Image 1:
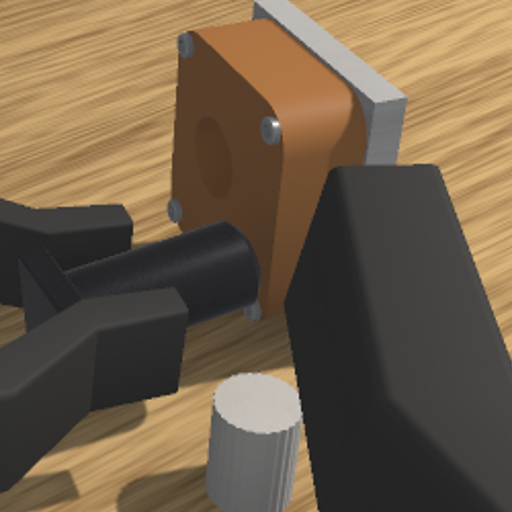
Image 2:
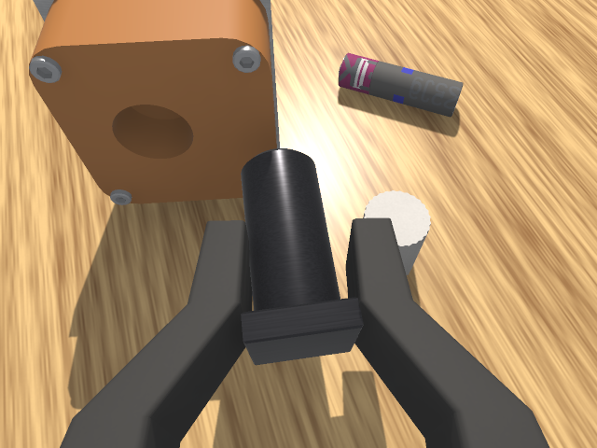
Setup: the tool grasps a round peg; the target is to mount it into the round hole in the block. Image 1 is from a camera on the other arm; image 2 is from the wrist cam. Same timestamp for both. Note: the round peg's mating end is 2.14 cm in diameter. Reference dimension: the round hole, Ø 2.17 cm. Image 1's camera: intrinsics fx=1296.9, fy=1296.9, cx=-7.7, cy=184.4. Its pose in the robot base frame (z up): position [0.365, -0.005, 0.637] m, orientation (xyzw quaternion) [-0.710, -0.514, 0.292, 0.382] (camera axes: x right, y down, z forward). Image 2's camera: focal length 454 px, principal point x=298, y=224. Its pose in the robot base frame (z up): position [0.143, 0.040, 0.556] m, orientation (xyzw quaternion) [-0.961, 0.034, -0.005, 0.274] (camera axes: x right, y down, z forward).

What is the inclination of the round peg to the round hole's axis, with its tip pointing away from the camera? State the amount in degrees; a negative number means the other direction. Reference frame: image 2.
-3.7

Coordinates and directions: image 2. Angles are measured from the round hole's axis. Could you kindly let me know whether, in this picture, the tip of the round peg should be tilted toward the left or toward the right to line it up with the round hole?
The tip should be tilted toward the right.

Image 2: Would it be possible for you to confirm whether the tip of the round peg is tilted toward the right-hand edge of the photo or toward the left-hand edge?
It is tilted toward the left-hand edge.

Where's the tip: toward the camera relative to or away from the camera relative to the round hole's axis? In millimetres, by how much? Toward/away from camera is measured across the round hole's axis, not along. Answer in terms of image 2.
1.4 mm away

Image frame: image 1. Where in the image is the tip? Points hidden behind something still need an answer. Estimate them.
x=241, y=261

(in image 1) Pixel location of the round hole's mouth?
x=213, y=157

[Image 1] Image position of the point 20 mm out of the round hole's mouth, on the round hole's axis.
x=141, y=171

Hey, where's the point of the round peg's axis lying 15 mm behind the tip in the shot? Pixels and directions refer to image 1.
x=186, y=280

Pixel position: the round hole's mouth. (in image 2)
x=153, y=133

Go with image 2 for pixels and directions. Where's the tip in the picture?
x=277, y=166

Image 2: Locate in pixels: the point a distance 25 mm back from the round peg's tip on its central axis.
x=288, y=245

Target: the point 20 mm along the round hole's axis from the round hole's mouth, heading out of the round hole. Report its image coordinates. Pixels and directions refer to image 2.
x=145, y=191

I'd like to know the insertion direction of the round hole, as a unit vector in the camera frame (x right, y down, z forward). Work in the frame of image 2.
[-0.07, -0.85, 0.53]

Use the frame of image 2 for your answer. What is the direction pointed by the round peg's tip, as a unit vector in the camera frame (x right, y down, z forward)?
[-0.14, -0.88, 0.45]

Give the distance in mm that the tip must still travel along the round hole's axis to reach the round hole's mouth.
8.2 mm

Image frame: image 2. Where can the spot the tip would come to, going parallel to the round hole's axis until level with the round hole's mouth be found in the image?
x=276, y=145

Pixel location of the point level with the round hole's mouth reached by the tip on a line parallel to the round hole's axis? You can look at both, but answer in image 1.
x=272, y=254
